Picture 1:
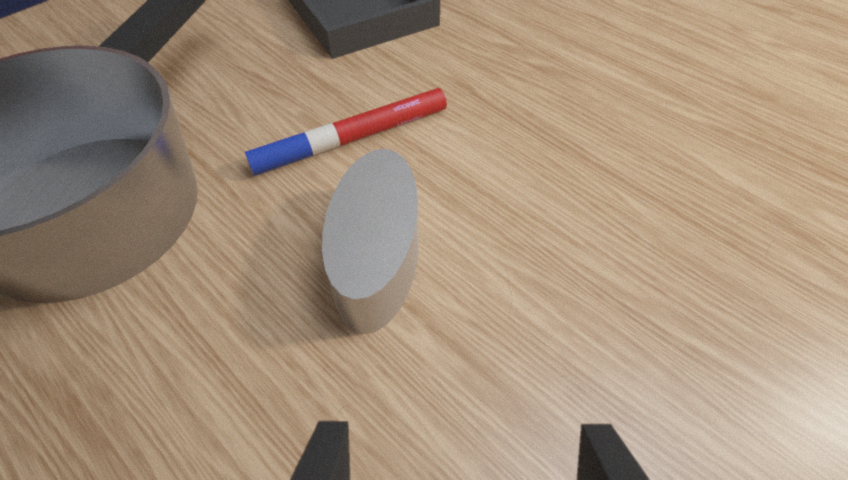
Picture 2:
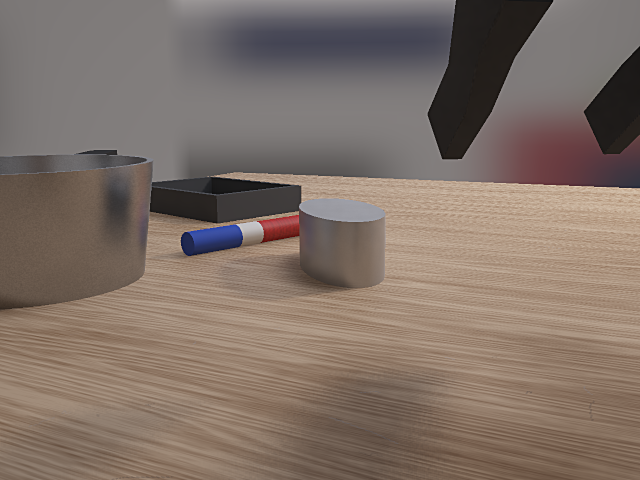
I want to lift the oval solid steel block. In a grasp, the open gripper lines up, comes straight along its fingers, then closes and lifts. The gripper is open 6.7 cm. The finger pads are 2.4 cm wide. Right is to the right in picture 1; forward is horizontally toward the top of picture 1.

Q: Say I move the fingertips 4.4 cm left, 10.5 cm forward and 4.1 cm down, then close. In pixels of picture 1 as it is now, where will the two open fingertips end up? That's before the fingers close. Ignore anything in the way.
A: (288, 249) and (427, 250)

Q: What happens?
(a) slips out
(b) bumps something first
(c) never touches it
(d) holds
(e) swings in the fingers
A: a
